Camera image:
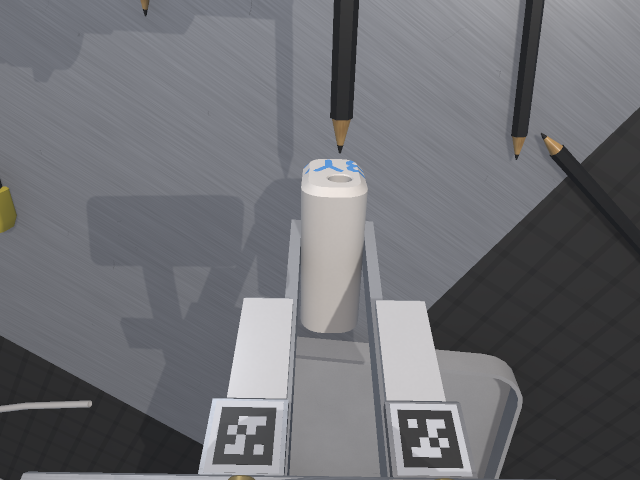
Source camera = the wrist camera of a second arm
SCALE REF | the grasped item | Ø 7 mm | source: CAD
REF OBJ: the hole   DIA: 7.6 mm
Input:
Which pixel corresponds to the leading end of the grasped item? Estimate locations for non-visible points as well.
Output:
(339, 153)

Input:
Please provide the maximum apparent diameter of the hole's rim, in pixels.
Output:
24 px

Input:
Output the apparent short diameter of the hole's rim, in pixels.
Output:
8 px

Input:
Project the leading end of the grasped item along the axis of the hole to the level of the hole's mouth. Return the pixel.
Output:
(339, 171)

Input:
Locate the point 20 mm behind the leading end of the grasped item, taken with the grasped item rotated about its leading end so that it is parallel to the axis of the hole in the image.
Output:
(342, 87)

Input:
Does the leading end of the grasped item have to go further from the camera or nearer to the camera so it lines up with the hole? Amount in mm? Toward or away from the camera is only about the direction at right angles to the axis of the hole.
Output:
nearer, 6.6 mm

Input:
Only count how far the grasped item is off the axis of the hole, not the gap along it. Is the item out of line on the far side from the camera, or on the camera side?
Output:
On the far side from the camera, 6.6 mm.

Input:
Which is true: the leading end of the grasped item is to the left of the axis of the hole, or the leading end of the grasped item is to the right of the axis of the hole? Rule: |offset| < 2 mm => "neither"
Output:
neither

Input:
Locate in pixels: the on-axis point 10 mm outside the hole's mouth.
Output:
(341, 146)

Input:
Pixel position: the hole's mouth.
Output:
(340, 178)

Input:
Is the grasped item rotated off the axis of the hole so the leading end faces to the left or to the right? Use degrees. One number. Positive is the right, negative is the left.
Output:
0.0

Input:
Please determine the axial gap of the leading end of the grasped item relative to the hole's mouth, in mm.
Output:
6.1 mm
